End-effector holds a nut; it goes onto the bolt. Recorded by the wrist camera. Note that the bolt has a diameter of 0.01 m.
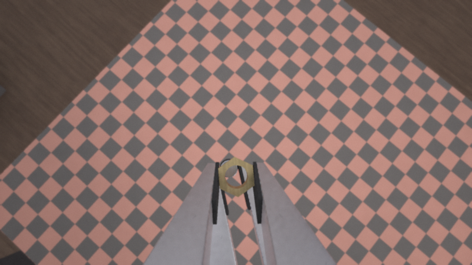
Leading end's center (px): (236, 175)
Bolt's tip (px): (229, 169)
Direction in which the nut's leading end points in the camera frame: [-0.02, 0.09, 1.00]
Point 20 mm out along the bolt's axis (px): (229, 170)
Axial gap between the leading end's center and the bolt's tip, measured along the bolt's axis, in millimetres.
Can't tell exactly from nearly end-on: roughly 11 to 26 mm. A look from the side would help.
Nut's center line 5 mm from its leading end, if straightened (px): (236, 175)
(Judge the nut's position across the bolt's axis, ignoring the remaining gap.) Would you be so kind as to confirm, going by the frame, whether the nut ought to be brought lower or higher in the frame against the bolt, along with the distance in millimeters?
Higher, 2.6 mm
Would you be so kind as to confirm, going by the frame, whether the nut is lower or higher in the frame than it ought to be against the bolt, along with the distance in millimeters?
Lower, 2.6 mm
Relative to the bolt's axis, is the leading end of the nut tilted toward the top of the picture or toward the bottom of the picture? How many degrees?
Up, 2 deg
